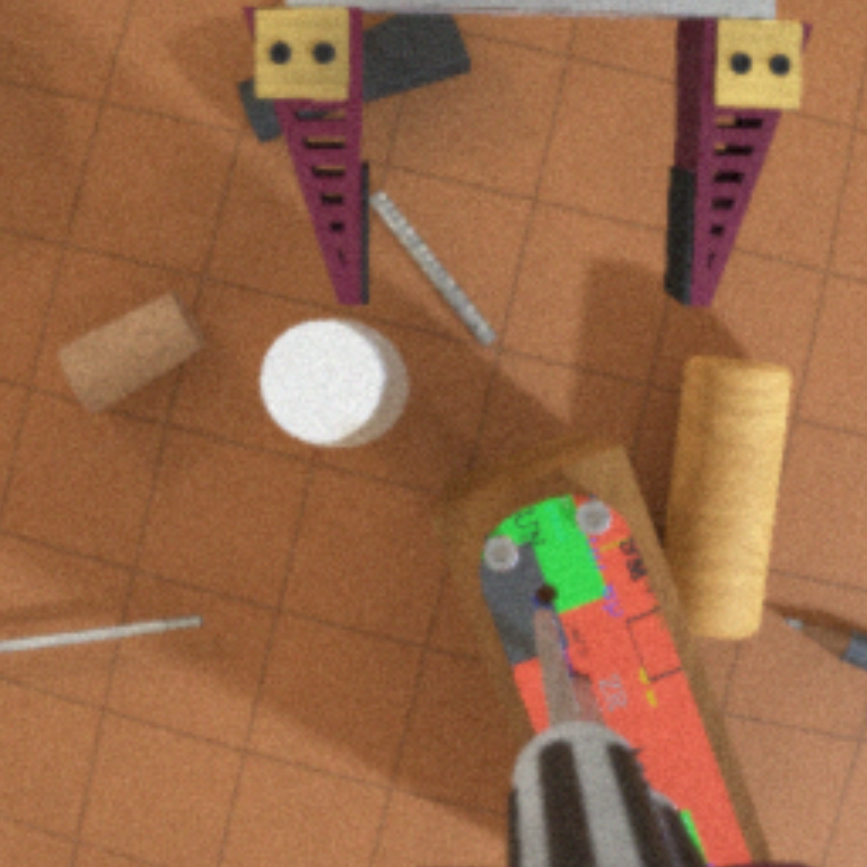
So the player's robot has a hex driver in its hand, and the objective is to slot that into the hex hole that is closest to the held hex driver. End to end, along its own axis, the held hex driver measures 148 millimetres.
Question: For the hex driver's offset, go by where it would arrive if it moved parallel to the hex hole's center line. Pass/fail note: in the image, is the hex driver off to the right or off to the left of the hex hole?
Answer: Off to the left
